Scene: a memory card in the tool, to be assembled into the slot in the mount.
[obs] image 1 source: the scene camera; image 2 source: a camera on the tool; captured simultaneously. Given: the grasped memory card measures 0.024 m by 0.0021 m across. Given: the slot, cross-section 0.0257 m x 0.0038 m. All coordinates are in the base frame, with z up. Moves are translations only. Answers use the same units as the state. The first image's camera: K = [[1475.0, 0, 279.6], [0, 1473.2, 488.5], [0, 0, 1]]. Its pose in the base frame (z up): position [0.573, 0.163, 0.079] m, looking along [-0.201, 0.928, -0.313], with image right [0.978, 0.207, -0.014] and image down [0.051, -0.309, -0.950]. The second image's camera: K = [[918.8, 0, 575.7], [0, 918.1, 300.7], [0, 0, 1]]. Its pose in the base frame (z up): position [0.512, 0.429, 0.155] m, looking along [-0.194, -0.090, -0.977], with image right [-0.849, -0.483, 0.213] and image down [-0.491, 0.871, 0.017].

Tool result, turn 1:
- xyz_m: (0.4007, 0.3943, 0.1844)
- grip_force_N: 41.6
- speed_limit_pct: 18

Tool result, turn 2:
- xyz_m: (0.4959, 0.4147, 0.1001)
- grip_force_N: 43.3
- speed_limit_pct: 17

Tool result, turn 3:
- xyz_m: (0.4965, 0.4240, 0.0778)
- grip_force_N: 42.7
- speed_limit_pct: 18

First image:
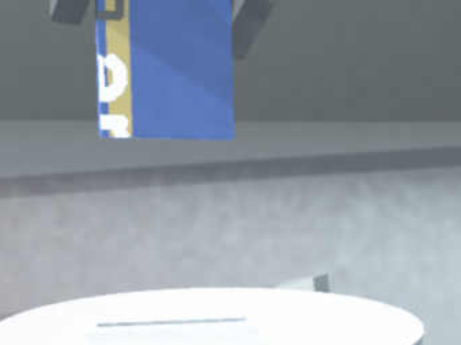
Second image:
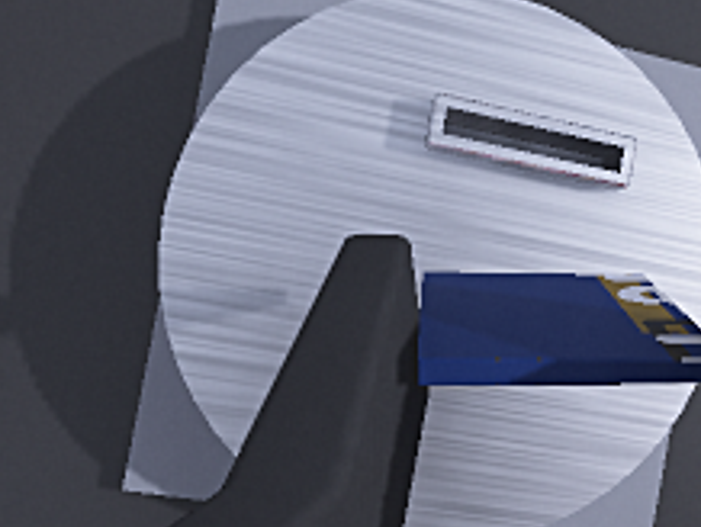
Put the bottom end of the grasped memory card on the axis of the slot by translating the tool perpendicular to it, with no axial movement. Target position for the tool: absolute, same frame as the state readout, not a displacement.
(0.5020, 0.4041, 0.0778)
